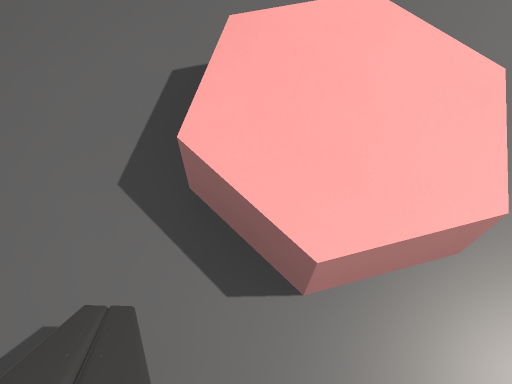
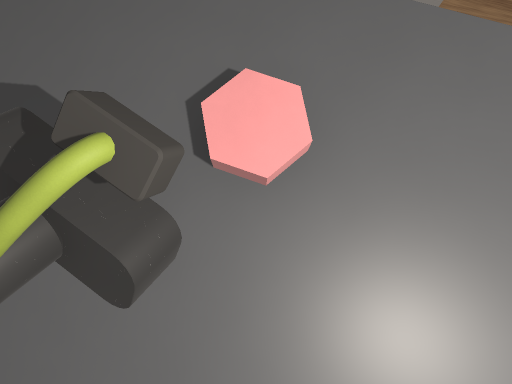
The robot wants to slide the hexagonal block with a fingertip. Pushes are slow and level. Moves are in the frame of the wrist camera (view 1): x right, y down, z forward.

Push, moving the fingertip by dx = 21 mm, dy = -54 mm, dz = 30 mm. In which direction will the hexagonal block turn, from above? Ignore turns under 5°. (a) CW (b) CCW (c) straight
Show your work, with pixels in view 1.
The push goes from (114, 330) to (220, 108).
In view 1, it goes mostly up.
The center of mass is at (341, 130).
The push's line passes left of the center of mass.
Pushing up, left of the center of mass, turns it clockwise.
Answer: a

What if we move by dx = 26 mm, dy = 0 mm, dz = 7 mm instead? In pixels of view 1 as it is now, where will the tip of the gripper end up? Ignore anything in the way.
(234, 320)

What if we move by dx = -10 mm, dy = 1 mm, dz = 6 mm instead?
(81, 325)
